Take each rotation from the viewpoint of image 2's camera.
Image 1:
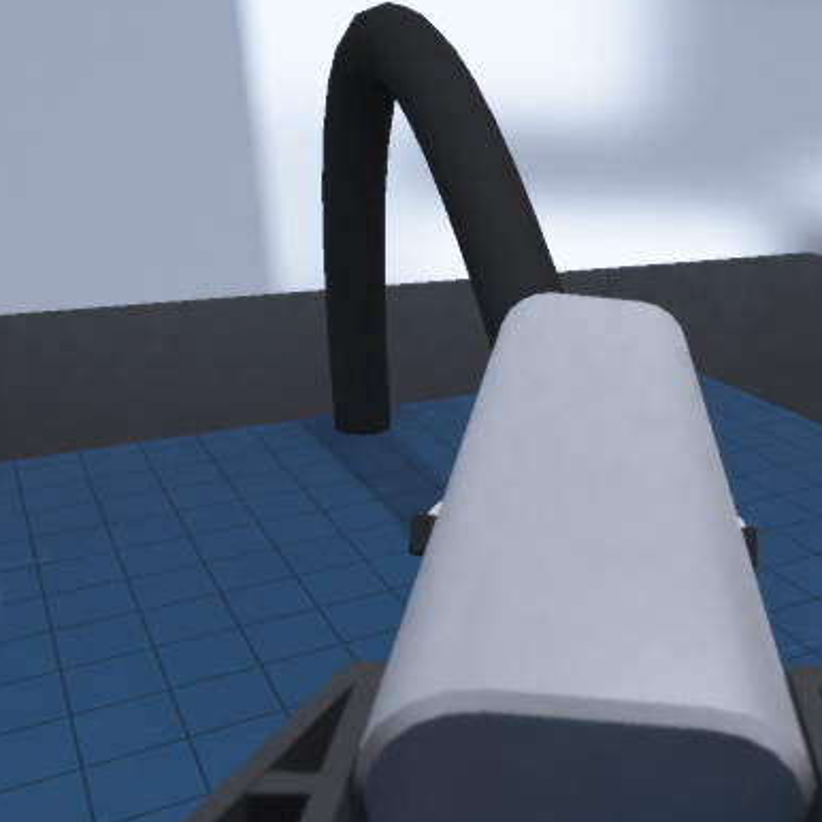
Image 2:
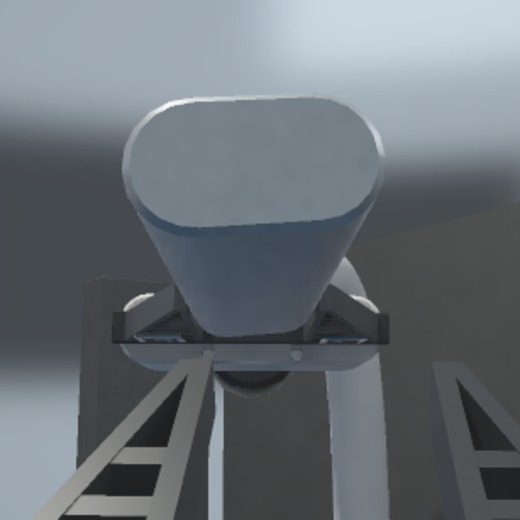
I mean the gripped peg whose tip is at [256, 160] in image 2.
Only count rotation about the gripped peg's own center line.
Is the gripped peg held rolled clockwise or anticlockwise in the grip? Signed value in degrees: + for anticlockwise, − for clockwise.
5

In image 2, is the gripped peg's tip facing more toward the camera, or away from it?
Toward
